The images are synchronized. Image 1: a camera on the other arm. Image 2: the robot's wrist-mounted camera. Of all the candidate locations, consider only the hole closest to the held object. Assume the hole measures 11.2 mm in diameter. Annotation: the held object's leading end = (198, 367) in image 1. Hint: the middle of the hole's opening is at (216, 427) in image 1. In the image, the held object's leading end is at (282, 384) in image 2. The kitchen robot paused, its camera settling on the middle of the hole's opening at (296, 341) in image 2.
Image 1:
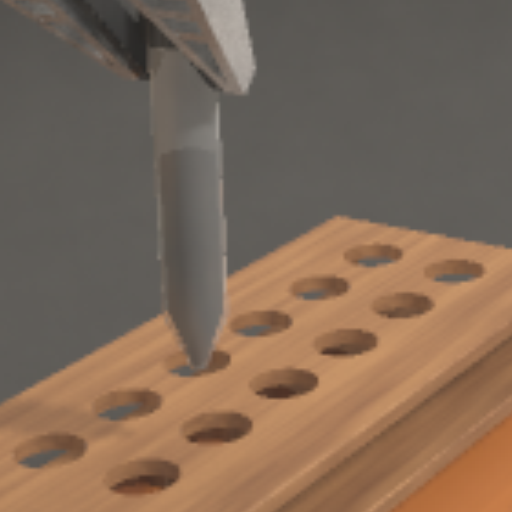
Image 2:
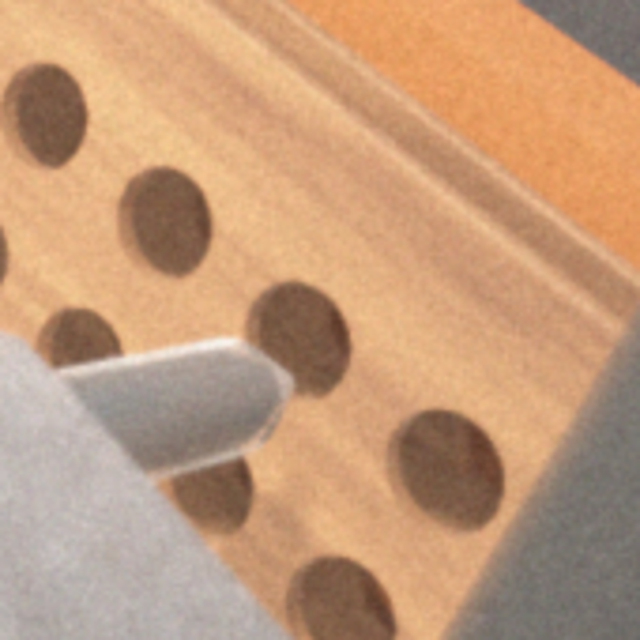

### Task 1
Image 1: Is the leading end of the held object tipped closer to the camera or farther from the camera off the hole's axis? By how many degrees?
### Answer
0.5° farther
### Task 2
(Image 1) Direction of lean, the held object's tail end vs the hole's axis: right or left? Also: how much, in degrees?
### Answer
1.1° right
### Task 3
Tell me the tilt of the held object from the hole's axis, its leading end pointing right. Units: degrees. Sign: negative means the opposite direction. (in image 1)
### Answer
-1.1
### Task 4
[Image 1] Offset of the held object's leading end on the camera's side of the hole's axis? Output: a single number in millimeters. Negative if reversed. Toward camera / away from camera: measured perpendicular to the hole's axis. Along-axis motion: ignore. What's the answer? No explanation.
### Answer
6
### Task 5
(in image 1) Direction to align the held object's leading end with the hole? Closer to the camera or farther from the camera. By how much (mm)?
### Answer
6 mm farther
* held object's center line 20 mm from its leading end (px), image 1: (192, 241)
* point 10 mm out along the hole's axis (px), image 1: (212, 367)
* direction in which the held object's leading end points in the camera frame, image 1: [0.00, 0.95, 0.31]
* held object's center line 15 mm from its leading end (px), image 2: (187, 406)
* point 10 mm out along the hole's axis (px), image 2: (239, 355)
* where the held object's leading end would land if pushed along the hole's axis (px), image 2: (354, 364)
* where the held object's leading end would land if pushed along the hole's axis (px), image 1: (204, 445)
